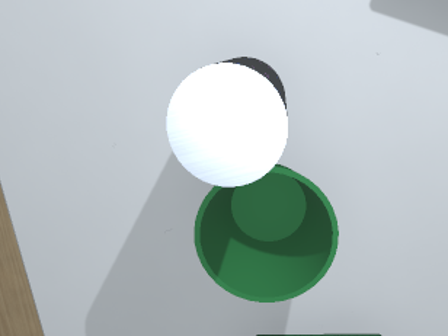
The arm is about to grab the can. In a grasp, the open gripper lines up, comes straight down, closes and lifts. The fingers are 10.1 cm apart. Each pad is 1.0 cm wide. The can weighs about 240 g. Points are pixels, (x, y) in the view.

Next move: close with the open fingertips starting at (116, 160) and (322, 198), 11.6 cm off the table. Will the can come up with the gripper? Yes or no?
No
